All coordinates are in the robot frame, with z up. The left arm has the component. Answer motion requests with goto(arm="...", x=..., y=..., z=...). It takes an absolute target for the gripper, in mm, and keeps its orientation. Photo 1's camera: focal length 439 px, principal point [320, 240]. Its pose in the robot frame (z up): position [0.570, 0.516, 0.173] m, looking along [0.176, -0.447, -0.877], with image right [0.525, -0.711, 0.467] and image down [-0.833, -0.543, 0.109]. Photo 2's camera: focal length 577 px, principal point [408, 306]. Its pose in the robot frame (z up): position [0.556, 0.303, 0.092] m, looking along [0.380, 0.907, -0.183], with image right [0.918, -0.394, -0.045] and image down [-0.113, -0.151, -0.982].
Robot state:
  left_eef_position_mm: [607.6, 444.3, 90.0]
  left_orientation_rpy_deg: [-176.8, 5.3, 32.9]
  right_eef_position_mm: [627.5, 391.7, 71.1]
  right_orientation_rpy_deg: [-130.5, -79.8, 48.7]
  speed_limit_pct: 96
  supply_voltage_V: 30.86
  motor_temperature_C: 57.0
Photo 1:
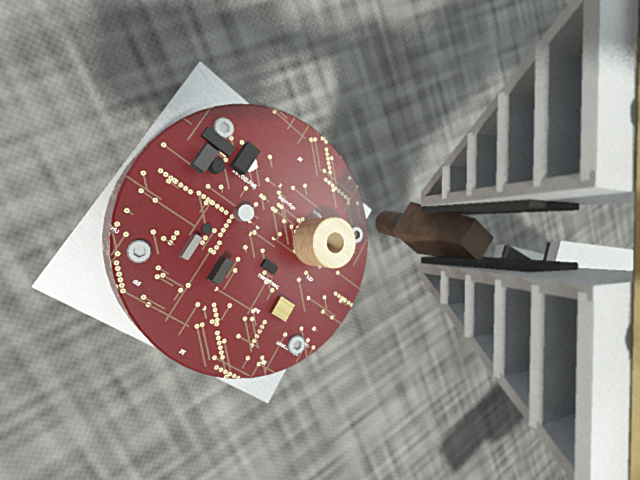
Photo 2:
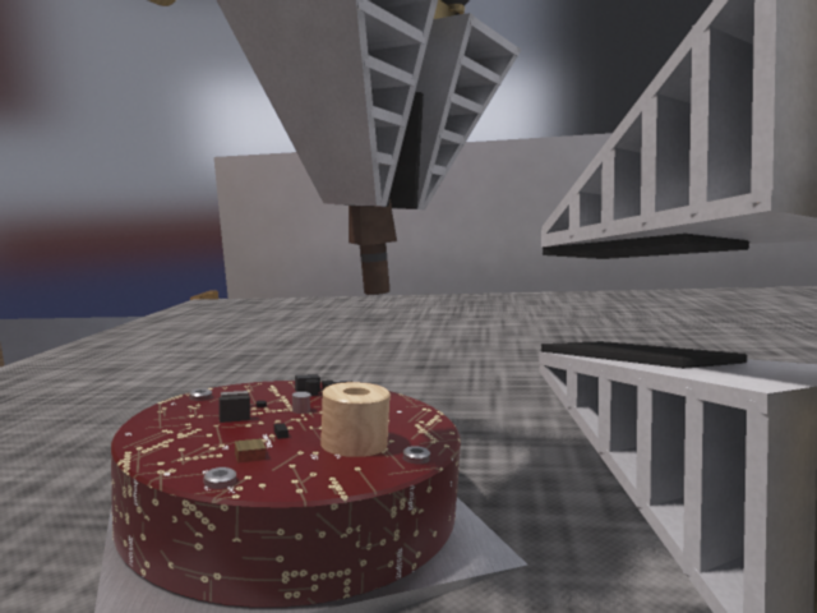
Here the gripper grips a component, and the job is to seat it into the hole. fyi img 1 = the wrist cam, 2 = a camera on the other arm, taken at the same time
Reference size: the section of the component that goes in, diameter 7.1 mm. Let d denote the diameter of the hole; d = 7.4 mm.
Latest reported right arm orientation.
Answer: [-130.5, -79.8, 48.7]

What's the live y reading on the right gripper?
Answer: 391.7
